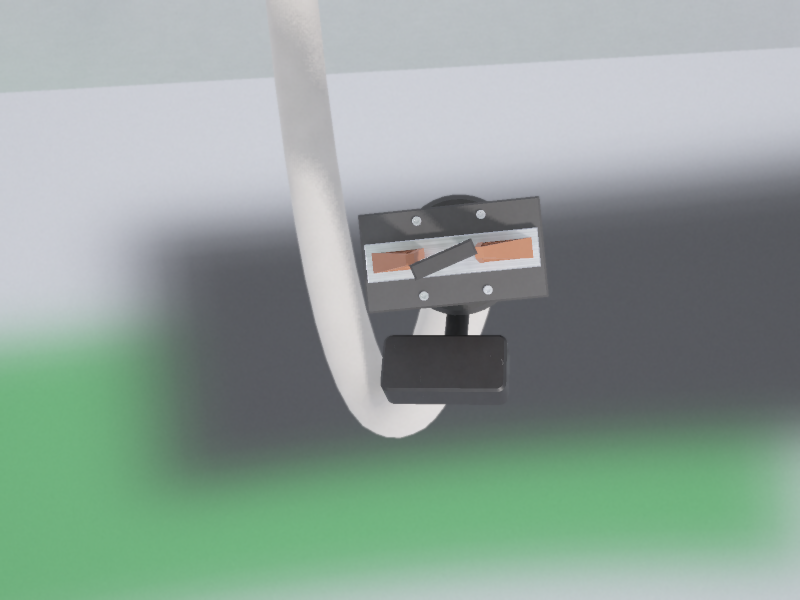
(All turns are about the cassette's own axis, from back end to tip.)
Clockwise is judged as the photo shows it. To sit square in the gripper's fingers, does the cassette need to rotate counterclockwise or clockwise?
Clockwise

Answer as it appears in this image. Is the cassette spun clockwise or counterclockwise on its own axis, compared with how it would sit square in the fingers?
Counterclockwise

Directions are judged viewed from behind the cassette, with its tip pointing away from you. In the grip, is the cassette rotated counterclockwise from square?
No
